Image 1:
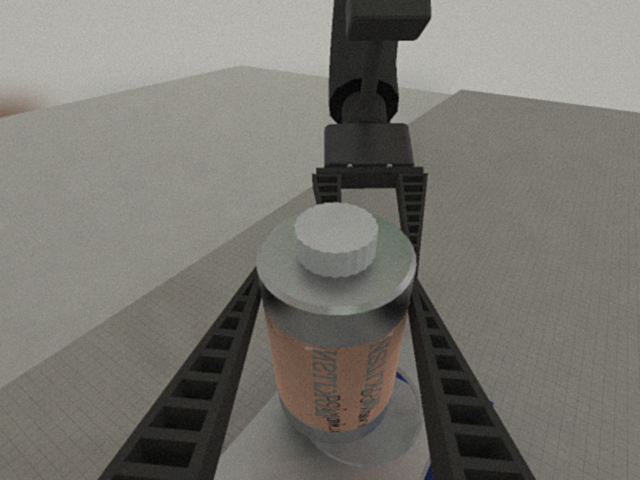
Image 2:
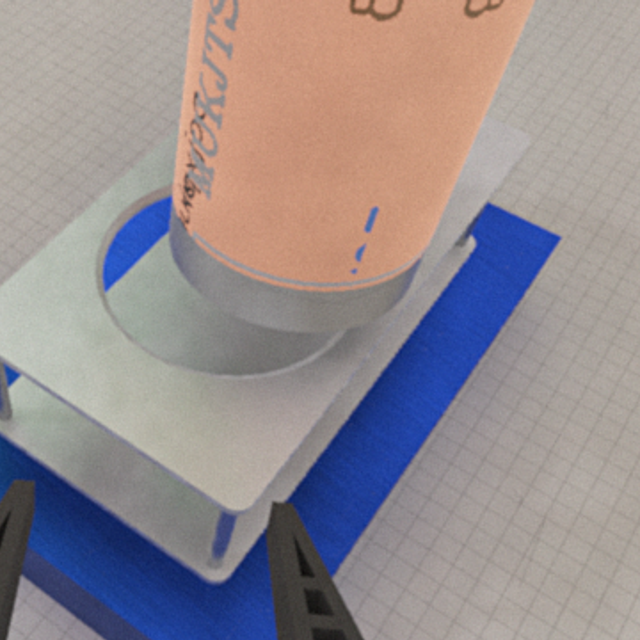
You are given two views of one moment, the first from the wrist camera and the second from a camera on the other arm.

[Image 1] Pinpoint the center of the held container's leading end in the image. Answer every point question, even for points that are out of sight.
(334,387)

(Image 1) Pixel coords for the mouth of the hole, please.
(359,401)

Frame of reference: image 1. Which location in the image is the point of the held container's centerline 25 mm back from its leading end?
(334,362)

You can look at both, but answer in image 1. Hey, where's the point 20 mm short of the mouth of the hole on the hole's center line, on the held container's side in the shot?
(361,380)

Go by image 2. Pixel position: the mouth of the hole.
(227,270)

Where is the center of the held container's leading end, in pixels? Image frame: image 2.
(289,247)

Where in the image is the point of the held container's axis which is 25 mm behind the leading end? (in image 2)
(310,168)

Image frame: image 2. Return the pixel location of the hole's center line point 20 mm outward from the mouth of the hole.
(236,217)

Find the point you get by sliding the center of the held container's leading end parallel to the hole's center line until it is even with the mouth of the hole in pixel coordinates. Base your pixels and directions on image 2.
(282,277)

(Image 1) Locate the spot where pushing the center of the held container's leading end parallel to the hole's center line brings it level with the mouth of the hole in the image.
(334,399)

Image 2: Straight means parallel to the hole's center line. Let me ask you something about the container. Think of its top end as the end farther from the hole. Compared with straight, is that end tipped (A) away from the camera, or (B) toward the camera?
A

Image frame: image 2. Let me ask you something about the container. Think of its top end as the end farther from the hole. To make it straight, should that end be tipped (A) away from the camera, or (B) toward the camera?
B

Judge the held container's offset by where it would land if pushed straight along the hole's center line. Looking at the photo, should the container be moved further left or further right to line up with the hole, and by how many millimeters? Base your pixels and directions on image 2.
Further left, 15.1 mm

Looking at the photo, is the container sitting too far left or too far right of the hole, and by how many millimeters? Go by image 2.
Too far right, 15.1 mm

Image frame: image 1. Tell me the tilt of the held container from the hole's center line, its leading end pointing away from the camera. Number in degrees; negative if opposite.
+5

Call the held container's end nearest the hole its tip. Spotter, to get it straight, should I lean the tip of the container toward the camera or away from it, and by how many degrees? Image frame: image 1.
Toward the camera, 5°

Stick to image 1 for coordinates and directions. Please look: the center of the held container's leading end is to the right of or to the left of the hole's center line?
left

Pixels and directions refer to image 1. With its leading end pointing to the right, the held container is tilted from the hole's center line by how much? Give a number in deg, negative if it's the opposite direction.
+1
